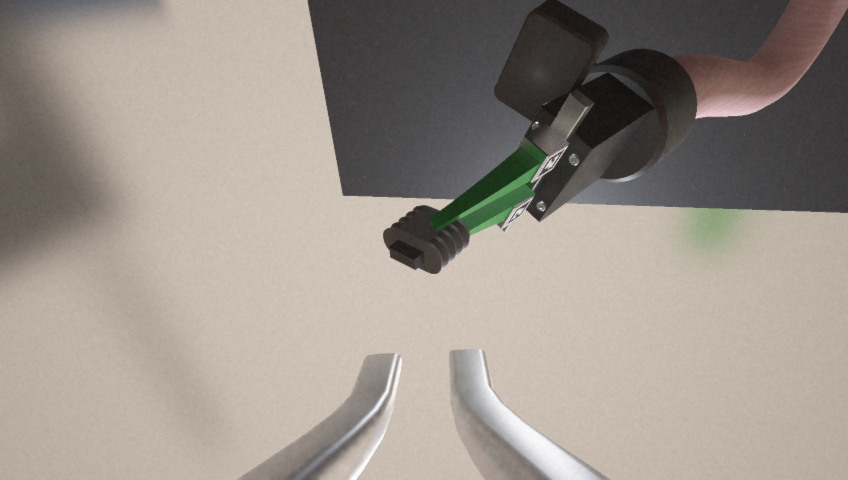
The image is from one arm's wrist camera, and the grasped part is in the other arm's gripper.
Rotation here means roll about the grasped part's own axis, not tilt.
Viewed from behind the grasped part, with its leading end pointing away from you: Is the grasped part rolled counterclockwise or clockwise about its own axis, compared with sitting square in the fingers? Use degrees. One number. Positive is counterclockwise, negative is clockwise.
-23

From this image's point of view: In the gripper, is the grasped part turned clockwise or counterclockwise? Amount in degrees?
23° counterclockwise

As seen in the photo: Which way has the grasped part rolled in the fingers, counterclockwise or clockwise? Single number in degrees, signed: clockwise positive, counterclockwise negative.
-23
